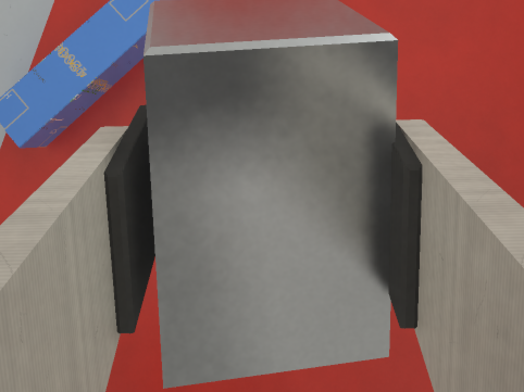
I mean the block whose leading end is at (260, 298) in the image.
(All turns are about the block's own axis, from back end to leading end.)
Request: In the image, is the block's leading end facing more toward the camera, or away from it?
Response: away

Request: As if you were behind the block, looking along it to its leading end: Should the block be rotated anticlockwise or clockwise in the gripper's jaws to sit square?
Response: clockwise

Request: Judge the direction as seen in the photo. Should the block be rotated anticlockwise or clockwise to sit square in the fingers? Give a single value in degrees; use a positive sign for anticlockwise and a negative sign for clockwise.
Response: -9
